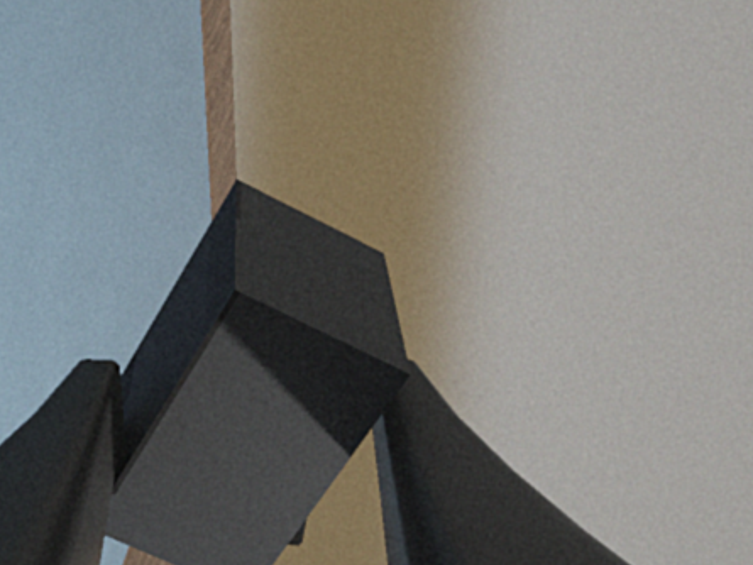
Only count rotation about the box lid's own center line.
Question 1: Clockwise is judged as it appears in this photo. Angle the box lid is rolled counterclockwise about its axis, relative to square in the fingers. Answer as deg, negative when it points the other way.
-29
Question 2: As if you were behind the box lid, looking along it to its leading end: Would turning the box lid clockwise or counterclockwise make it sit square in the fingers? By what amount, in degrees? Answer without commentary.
counterclockwise, 29°
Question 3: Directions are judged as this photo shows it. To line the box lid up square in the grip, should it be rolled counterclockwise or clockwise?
counterclockwise
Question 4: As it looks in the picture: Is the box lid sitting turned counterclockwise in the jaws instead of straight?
no
